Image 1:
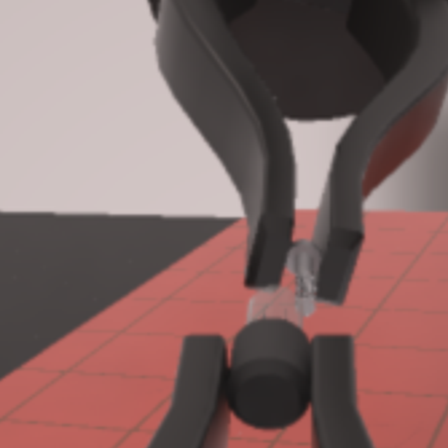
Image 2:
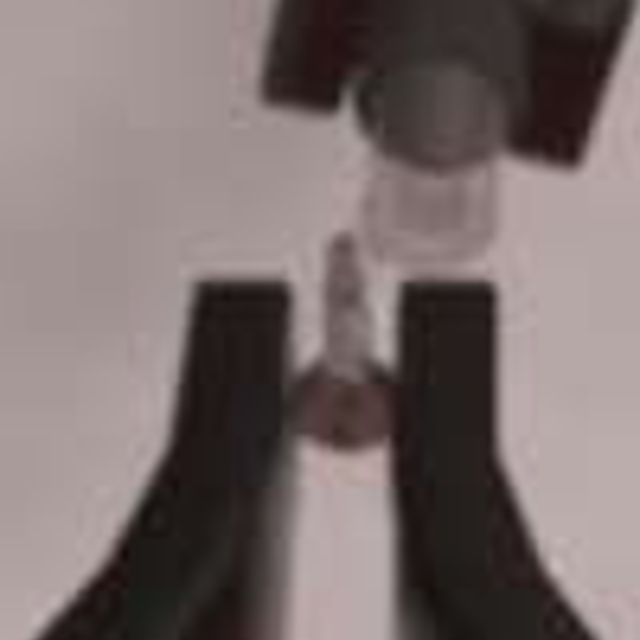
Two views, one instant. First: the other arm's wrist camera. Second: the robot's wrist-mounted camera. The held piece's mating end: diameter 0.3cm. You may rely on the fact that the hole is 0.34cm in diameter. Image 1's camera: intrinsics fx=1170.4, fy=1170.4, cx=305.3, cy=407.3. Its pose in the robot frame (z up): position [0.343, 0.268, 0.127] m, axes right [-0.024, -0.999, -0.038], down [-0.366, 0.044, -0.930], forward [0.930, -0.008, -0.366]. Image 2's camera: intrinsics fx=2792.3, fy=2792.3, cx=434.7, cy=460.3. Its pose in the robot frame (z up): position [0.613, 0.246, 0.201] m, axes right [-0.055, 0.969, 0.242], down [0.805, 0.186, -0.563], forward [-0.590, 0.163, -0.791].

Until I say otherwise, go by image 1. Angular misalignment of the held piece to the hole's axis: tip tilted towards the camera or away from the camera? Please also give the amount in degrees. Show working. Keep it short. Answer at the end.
Tip at [305, 308]
10 mm back along its center line: [303, 273]
If it were straight, that would be at [307, 277]
The difference has a component of 3.8 px towards the camera
At about 5.9 px/mm, that's 3.8 / 5.9 = 0.6 mm
Its rear end leans asin(0.6 / 10) = 3° that way, so its tip points away from the camera
=> 3° away

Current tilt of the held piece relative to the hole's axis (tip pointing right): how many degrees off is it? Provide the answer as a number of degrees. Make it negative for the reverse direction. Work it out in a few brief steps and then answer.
Tip at [305, 308]
10 mm back along its center line: [303, 273]
If it were straight, that would be at [307, 277]
The difference has a component of 3.5 px left
At about 6.55 px/mm, that's 3.5 / 6.55 = 0.5 mm
Its rear end leans asin(0.5 / 10) = 3° that way, so its tip points right
=> +3
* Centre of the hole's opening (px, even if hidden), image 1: [276, 310]
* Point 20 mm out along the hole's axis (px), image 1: [281, 250]
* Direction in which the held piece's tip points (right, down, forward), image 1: [0.03, 0.60, -0.80]
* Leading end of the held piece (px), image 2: [351, 249]
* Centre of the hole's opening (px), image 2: [428, 220]
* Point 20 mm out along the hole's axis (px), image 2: [406, 445]
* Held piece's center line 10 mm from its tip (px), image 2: [348, 351]
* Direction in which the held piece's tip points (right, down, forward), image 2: [-0.01, -0.63, 0.78]
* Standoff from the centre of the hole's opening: 2.9 mm
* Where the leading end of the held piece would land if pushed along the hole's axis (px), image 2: [355, 220]
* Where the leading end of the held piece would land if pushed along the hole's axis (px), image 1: [305, 317]

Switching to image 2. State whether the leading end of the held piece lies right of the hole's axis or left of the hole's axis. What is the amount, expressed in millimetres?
4.3 mm left

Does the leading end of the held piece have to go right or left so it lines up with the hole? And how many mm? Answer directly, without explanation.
4.3 mm right
